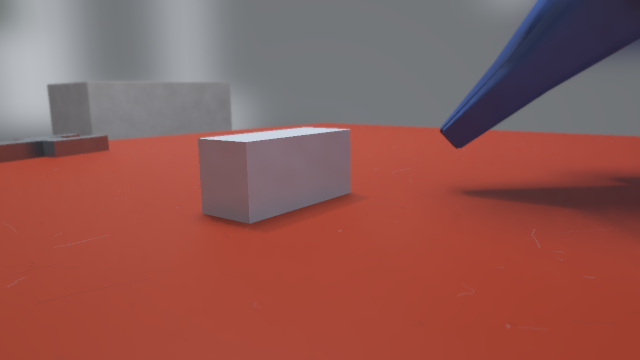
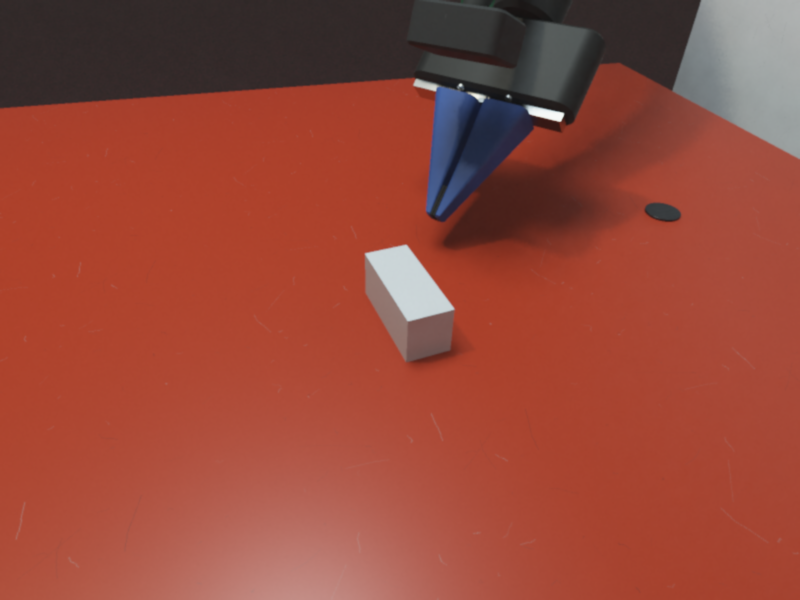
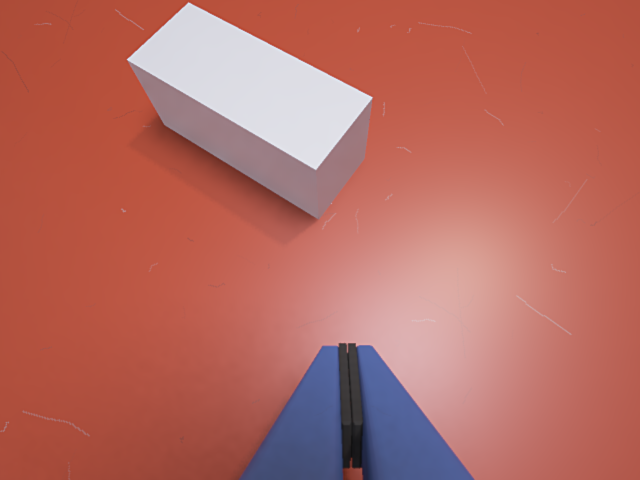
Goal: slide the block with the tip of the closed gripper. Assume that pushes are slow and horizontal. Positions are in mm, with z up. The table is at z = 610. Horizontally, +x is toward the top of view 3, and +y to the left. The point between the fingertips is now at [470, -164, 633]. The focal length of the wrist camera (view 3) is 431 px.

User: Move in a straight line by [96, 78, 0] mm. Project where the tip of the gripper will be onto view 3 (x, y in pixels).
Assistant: [82, 35]

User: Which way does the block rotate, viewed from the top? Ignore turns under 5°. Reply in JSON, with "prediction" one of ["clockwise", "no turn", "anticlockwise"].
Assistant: {"prediction": "no turn"}
